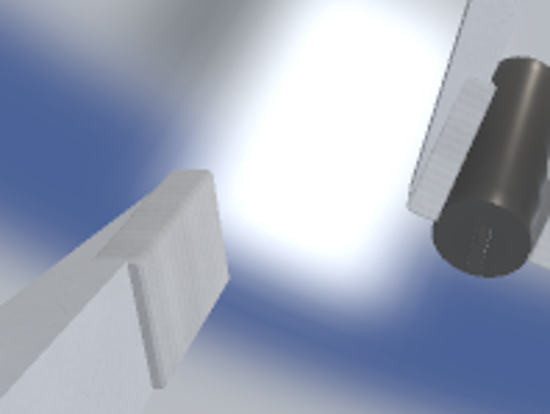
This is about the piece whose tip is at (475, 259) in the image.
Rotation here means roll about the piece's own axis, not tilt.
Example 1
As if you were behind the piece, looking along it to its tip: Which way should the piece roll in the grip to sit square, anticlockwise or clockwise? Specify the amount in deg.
anticlockwise, 11.4°
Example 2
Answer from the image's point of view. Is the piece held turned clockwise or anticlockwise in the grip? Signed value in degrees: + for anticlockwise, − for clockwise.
+11.4
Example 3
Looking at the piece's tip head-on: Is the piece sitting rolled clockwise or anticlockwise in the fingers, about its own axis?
anticlockwise
